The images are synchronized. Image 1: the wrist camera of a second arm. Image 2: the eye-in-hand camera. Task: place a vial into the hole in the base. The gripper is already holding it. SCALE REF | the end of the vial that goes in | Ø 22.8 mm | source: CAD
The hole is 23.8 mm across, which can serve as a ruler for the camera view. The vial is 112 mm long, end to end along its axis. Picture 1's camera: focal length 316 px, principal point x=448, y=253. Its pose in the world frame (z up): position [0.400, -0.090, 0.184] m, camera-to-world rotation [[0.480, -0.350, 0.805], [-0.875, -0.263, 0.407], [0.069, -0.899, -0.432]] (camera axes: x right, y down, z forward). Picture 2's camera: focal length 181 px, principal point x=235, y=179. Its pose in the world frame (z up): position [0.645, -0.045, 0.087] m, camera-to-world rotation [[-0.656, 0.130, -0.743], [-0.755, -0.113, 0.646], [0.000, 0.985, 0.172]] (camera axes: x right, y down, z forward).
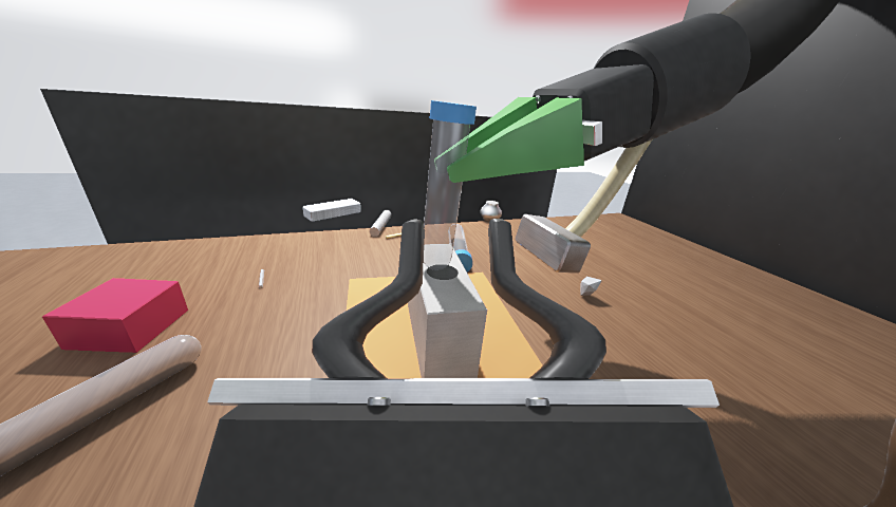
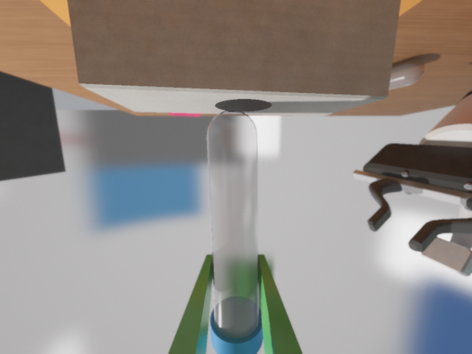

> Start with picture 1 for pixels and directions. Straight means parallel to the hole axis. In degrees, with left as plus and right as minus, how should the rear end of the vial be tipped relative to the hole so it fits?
+3°
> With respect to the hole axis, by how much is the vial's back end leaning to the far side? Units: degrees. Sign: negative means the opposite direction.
0
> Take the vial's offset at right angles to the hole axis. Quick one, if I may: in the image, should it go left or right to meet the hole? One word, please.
right
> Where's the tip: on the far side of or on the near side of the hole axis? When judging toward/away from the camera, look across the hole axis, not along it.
Far side
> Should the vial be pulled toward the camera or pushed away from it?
pulled
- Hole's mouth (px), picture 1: x=442, y=271
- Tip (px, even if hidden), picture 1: x=435, y=268
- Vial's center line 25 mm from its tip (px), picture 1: x=438, y=237
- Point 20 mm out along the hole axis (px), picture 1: x=444, y=247
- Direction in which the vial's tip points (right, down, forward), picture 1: [-0.12, 0.89, 0.44]
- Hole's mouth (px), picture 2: x=243, y=106
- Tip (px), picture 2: x=231, y=110
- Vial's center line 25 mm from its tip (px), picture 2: x=233, y=167
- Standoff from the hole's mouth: 1.1 mm
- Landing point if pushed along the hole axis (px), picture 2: x=231, y=108
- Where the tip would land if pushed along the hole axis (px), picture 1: x=435, y=269
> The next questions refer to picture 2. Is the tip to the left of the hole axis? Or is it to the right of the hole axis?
Left
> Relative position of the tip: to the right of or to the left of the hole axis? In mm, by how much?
Left, 5.0 mm
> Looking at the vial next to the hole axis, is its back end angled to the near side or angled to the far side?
Near side
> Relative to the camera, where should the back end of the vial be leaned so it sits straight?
Away from the camera
